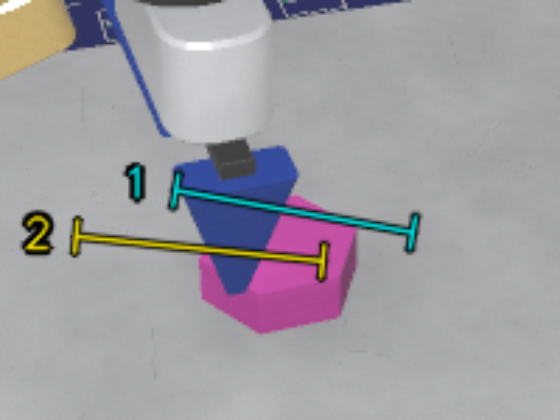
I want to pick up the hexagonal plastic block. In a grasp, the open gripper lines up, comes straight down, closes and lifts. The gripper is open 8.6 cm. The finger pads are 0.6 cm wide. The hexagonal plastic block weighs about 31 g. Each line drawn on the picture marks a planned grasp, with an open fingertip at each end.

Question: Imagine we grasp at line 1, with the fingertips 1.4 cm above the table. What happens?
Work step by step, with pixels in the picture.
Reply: Open fingertips: [175, 190] and [412, 232]
Way in: clear.
The fingers overlap it by 0.3 cm from their tips.
They meet a corner or a slope.
That's too steep for friction to hold.
Answer: It slips out as the fingers close.
